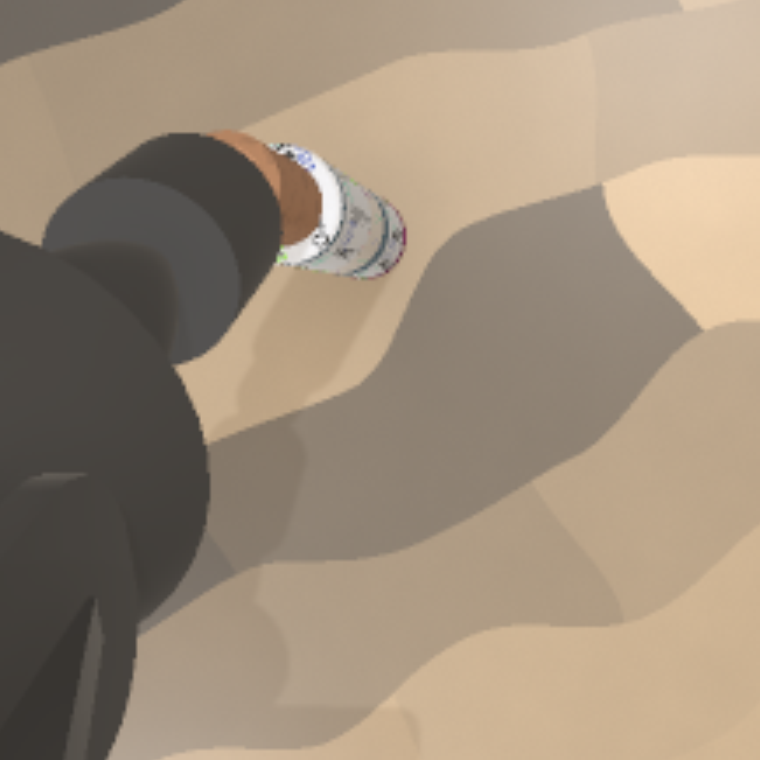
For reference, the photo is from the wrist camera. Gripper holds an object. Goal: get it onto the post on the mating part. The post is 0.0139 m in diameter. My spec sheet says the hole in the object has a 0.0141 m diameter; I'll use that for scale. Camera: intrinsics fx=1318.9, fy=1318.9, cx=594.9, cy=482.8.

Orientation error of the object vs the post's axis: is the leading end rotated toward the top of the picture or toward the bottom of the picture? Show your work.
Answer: Leading end at [196, 219]
50 mm back along its center line: [43, 374]
If it were straight, that would be at [38, 178]
The difference has a component of 194.9 px toward the bottom of the picture
At about 11.74 px/mm, that's 194.9 / 11.74 = 16.6 mm
Its back end leans asin(16.6 / 50) = 19° that way, so its leading end points toward the top of the picture
So: Up

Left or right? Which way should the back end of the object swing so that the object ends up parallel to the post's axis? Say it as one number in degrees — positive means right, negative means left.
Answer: +2

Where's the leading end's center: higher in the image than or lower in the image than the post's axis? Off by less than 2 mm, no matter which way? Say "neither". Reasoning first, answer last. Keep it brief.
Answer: Leading end at [196, 219], post at [225, 181]
Gap along the axis ≈ 15.8 mm
Pushed straight on, it lands at [227, 227]
Its miss has a component of 46.3 px toward the bottom of the picture
Scale that way ≈ 7.63 px/mm
Offset = 46.3 / 7.63 = 6.1 mm
So: Lower

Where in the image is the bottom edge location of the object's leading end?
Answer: [207, 302]

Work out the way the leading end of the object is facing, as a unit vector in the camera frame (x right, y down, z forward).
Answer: [0.00, -0.45, 0.89]

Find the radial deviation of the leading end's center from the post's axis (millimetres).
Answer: 6.1 mm
